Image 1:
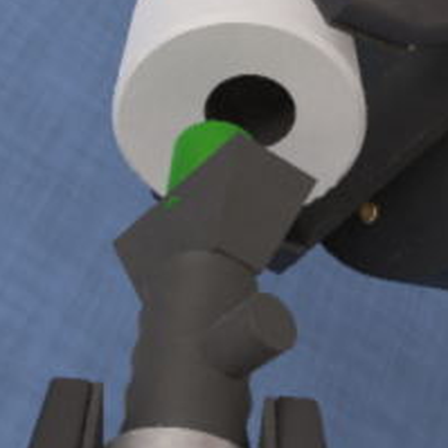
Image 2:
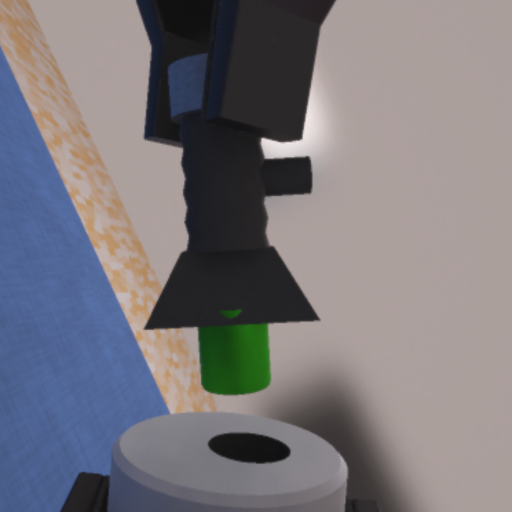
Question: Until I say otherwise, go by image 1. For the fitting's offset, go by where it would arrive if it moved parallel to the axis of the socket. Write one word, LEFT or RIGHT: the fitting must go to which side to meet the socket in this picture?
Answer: RIGHT
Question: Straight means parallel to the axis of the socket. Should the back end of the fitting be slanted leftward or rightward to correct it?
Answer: It should be slanted rightward.
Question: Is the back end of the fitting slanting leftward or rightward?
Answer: It slants leftward.
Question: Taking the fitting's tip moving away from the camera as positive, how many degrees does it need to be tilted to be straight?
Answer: 8.0°
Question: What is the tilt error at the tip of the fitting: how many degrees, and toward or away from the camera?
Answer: 8.0° toward the camera
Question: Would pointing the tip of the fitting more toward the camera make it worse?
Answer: Yes
